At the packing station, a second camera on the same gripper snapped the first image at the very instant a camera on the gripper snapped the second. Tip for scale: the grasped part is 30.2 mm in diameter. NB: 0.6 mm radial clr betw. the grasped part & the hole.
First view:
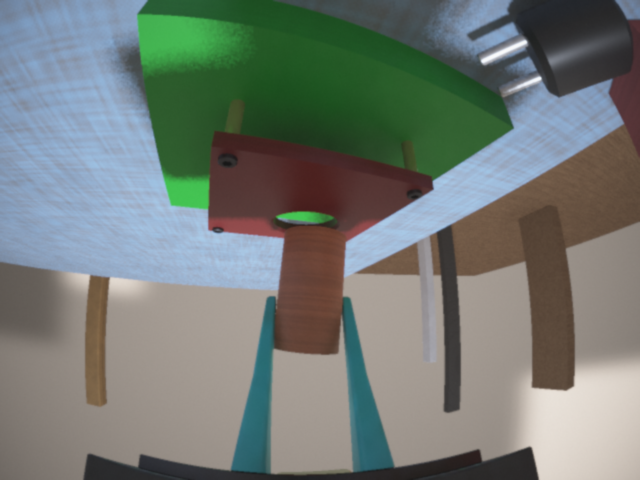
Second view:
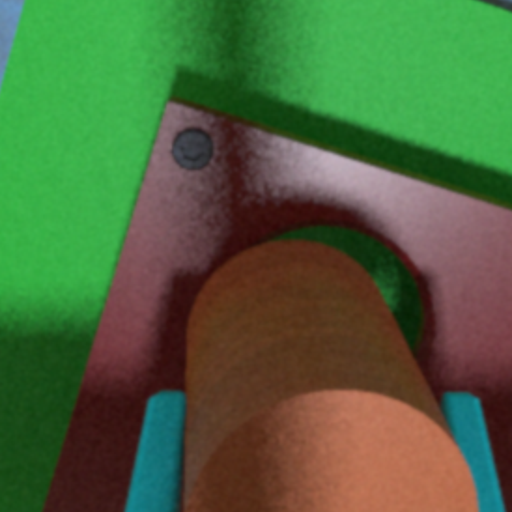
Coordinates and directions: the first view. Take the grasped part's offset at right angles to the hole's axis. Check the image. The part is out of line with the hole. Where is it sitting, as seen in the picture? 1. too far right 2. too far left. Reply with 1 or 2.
1
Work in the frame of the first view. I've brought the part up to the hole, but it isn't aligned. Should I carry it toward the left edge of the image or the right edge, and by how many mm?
The left edge, 5.2 mm
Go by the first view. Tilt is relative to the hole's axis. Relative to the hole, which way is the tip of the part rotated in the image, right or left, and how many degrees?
Right, 4.6 degrees
